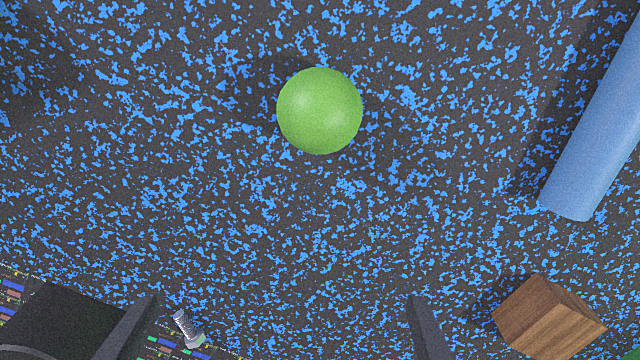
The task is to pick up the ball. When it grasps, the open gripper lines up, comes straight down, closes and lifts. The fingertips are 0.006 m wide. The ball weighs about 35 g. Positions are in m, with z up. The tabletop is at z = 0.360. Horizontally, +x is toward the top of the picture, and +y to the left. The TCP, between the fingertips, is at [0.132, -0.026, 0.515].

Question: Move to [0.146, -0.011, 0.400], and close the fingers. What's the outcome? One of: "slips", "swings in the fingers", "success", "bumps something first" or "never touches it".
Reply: bumps something first

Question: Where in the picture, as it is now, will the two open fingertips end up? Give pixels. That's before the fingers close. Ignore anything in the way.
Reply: [213, 116] and [334, 116]

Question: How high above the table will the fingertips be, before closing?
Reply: 0.040 m
